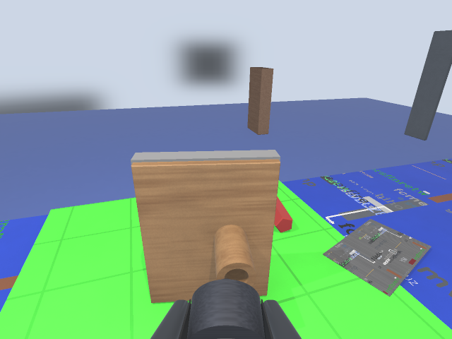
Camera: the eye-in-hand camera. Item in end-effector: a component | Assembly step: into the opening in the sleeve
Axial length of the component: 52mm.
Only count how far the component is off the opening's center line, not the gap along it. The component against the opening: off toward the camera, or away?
toward the camera

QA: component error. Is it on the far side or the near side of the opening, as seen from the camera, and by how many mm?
Near side, 1 mm

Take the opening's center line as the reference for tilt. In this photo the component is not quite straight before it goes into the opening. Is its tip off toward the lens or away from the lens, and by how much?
Toward the lens, 5°

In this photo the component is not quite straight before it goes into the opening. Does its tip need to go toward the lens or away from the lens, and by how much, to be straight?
Away from the lens, 5°

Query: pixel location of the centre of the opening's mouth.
(236, 278)

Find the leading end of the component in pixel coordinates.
(225, 284)

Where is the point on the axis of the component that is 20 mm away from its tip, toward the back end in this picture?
(225, 325)

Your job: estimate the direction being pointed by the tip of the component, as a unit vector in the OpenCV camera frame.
[0.00, -0.49, 0.87]

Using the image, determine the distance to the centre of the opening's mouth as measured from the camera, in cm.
14.5 cm

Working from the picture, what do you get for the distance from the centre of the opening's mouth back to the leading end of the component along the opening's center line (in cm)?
0.4 cm

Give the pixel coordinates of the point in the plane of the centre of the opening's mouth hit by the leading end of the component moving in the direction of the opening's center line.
(225, 278)
